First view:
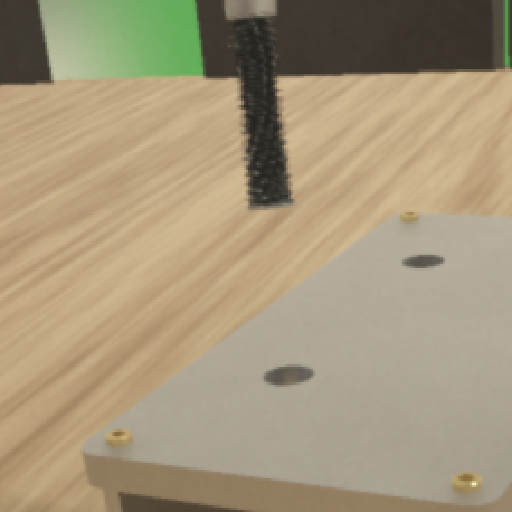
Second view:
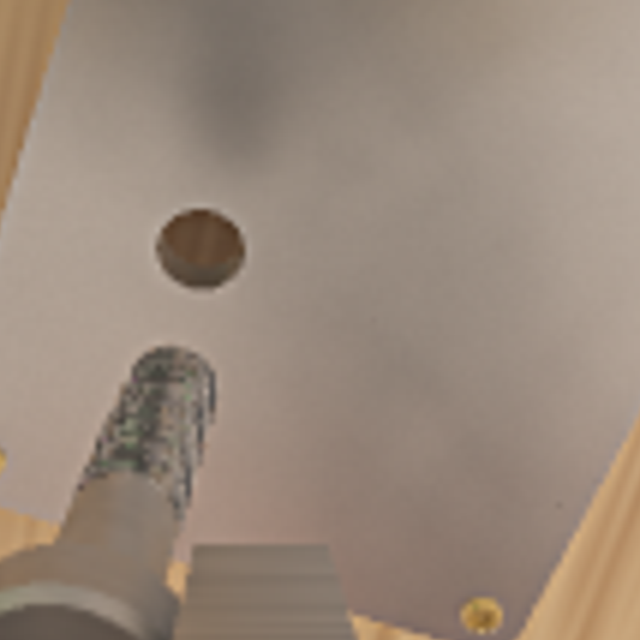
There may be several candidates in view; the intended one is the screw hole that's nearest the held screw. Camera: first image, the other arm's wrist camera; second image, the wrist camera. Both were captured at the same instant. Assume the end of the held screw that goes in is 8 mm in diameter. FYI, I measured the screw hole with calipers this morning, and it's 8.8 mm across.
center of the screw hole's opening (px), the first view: [288, 375]
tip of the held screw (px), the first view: [270, 207]
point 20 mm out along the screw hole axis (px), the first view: [276, 261]
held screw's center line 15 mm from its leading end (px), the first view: [260, 108]
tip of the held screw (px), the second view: [172, 387]
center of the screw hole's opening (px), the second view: [200, 250]
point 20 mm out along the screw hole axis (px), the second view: [182, 340]
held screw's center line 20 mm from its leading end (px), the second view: [139, 478]
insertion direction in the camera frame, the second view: [-0.01, -0.59, 0.81]
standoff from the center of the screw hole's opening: 29 mm
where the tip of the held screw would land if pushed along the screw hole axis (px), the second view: [200, 249]
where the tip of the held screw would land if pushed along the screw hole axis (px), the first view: [288, 375]
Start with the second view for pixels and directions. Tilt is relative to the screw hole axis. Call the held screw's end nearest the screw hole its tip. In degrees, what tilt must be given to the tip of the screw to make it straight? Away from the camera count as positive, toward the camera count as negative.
-9°
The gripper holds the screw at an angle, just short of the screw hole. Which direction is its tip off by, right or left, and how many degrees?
Right, 3 degrees
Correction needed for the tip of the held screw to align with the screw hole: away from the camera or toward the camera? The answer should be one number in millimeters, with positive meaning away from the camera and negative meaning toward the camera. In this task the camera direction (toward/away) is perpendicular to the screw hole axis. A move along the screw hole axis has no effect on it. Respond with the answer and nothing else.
0
